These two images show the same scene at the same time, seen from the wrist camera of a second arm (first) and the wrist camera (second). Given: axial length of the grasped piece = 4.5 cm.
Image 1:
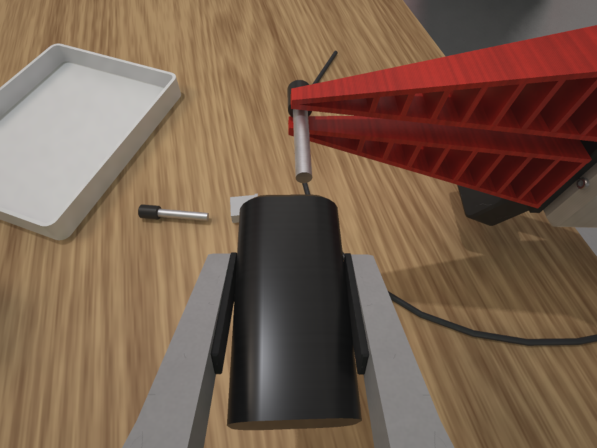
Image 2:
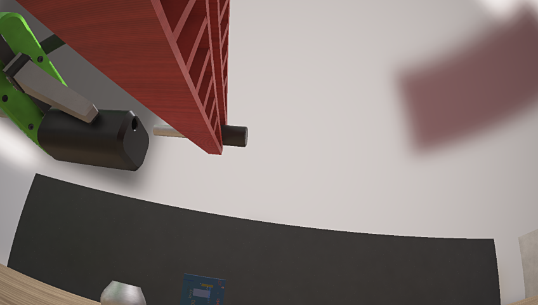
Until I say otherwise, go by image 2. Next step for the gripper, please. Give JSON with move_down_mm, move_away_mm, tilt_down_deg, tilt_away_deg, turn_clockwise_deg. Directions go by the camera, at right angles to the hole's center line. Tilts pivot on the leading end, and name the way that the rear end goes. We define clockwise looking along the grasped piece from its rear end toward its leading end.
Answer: {"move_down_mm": -2.1, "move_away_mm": -1.7, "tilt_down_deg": 0, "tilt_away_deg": 0, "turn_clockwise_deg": 0}
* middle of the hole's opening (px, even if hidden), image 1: [314, 203]
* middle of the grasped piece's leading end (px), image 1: [304, 177]
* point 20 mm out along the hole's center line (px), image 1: [310, 155]
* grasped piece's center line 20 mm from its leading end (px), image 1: [301, 134]
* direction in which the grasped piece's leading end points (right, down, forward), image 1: [0.03, 0.84, -0.55]
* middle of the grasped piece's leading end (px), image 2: [155, 129]
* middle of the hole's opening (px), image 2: [135, 124]
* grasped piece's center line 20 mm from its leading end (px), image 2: [193, 132]
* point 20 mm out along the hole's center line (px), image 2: [171, 126]
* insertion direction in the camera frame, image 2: [-1.00, -0.09, 0.04]
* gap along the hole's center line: 10.8 mm
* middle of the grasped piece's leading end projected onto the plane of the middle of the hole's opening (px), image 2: [136, 128]
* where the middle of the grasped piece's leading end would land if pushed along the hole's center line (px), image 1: [305, 204]
